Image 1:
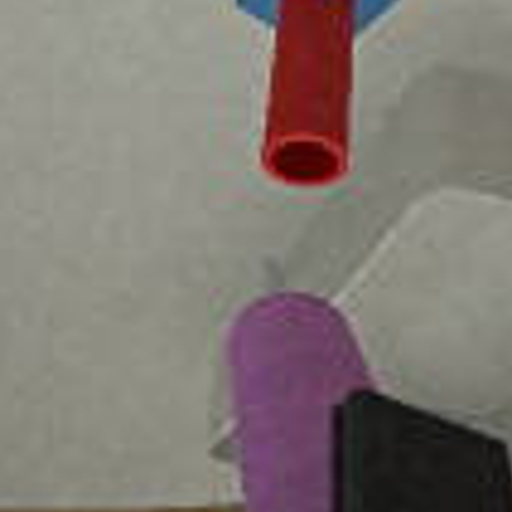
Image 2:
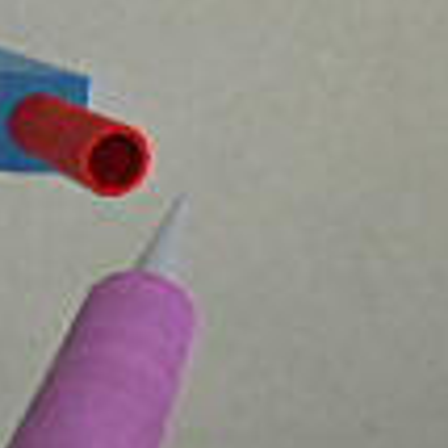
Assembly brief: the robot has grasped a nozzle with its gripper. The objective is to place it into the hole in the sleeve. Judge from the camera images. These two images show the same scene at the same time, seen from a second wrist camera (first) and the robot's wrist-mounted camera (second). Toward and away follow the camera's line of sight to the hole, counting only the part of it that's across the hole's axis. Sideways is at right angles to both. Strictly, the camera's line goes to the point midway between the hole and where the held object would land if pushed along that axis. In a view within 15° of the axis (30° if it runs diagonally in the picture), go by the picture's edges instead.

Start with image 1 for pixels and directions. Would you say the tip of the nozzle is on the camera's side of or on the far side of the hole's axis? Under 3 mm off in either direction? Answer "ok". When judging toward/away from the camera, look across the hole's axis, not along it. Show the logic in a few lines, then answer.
Image 1: tip at [269, 261], hole at [304, 161]
Image 2: tip at [182, 199], hole at [115, 160]
Let g be the gap along the axis, d the offset away from image 1's camera, and s the offset to the right in image 1
s ≈ -4.7 mm
In image 1 it looks 18.6 mm out along the axis: 0.77 g + 0.63 d + 0.01 s = 18.6
In image 2 it looks 1.5 mm across the axis (down is positive): -0.83 d - 0.56 s = 1.5
Solving: g = 23.1 mm, d = 1.4 mm
Final answer: ok

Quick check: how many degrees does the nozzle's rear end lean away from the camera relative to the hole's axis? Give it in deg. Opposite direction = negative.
-39

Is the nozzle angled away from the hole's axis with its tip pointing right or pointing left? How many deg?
Left, 6°

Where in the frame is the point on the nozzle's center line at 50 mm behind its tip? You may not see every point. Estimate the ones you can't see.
[296, 368]

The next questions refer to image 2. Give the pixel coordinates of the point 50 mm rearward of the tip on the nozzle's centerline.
[127, 345]

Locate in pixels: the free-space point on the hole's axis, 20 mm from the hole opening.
[160, 181]

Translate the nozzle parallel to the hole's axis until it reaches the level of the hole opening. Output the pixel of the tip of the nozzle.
[129, 175]

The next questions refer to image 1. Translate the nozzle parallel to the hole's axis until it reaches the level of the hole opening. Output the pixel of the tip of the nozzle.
[279, 163]

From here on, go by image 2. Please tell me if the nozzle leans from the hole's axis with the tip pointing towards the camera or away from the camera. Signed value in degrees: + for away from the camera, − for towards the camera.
29
